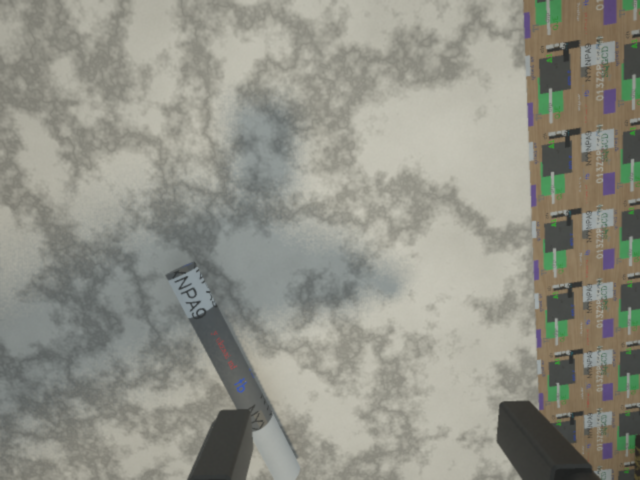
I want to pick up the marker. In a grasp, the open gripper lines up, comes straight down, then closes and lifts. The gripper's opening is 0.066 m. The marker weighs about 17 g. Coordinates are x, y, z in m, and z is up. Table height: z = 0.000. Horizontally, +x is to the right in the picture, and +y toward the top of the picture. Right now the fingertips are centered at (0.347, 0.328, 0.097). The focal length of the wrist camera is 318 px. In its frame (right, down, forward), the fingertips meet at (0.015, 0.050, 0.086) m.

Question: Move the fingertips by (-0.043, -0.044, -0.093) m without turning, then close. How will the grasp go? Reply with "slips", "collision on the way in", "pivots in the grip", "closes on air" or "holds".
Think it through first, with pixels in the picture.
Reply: Open fingertips: (214, 372) and (327, 368)
Their height above the table: 0.004 m
Way in: clear.
The fingers overlap it by 0.013 m from their tips.
Width at the pads: 0.017 m
Once gripped, the pads press on it head-on.
Weight: about 17 g
Center of mass: (237, 378), 0.001 m horizontally from the middle of where it's gripped
The pads can hold that.
Answer: holds

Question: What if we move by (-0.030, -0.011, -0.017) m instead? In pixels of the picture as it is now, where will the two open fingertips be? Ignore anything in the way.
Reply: (172, 419) and (373, 412)
